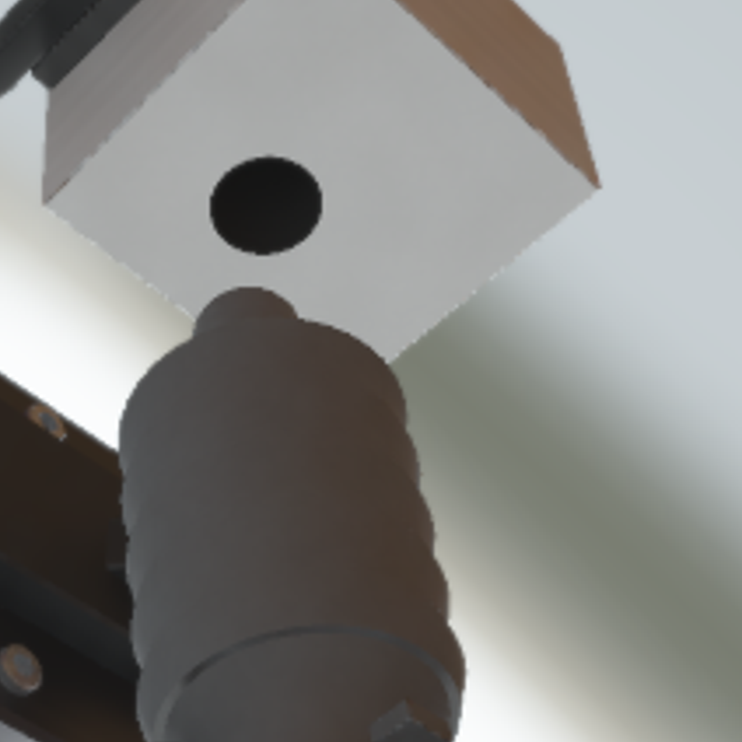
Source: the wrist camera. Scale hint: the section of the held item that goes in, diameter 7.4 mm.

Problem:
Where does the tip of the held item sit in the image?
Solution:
(245, 326)

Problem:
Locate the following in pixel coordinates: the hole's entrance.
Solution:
(265, 206)

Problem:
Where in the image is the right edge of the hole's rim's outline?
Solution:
(322, 201)

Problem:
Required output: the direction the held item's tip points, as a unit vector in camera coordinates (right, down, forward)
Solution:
[-0.05, -0.77, 0.64]

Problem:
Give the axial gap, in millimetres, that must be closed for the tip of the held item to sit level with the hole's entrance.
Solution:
16.0 mm

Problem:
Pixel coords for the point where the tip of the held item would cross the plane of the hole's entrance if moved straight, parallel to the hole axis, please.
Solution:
(236, 192)

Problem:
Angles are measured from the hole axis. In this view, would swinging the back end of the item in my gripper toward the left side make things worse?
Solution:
No

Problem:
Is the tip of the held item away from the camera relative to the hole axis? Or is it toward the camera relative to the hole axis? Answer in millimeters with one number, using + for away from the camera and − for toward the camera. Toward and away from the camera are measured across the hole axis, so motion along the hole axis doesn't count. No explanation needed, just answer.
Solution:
-1.4

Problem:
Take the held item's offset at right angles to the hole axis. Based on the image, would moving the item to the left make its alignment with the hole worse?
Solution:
Yes

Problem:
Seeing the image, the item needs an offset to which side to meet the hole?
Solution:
The right
